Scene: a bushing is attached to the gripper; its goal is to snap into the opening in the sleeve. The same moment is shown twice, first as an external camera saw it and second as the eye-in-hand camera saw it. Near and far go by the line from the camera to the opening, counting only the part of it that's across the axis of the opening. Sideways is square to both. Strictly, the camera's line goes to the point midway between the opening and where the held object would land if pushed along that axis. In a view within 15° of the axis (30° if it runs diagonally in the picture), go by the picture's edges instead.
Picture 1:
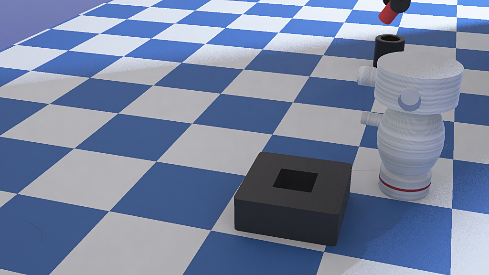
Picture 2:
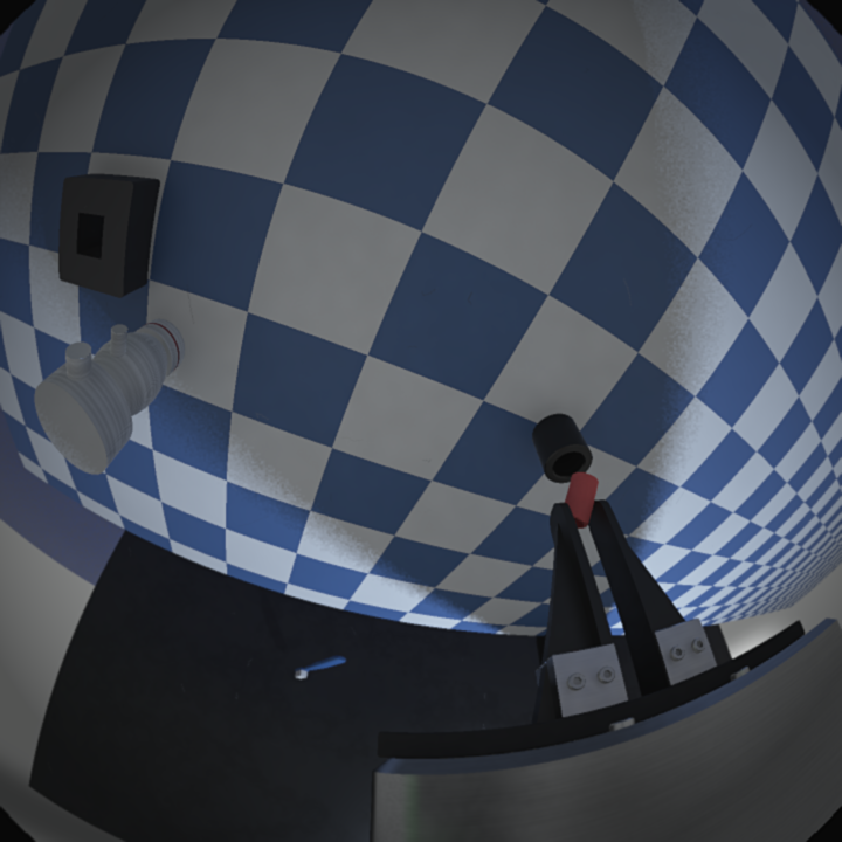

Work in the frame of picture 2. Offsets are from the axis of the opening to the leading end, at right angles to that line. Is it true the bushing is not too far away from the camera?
Yes
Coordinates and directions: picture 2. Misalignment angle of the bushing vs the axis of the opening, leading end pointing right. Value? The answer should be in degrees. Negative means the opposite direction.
34
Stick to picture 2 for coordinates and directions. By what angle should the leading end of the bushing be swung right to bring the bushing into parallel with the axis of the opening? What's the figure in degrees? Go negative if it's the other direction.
-34
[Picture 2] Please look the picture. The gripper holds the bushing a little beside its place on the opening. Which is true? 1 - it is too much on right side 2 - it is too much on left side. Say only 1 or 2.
1
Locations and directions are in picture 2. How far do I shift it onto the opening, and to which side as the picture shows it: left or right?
3 mm to the left
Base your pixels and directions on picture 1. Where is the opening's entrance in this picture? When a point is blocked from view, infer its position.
(390, 38)
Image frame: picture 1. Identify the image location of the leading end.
(384, 19)
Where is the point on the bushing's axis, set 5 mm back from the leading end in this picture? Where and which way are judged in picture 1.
(388, 14)
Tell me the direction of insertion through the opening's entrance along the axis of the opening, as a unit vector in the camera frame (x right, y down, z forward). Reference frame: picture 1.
[0.00, 0.90, 0.44]
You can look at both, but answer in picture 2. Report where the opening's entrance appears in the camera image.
(569, 465)
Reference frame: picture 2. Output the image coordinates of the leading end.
(585, 479)
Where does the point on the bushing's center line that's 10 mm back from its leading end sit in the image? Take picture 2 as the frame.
(578, 504)
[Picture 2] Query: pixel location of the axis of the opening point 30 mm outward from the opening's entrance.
(593, 523)
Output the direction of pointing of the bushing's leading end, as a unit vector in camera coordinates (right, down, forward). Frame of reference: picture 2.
[0.43, -0.78, 0.45]
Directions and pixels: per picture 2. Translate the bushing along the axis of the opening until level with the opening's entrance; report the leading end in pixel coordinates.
(573, 454)
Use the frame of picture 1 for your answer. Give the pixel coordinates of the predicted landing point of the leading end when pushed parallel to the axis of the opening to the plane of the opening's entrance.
(382, 38)
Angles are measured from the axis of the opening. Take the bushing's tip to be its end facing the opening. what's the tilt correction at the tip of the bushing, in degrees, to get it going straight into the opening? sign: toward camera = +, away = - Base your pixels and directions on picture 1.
+19°
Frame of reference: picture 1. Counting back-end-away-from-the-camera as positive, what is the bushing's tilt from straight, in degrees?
-19 degrees
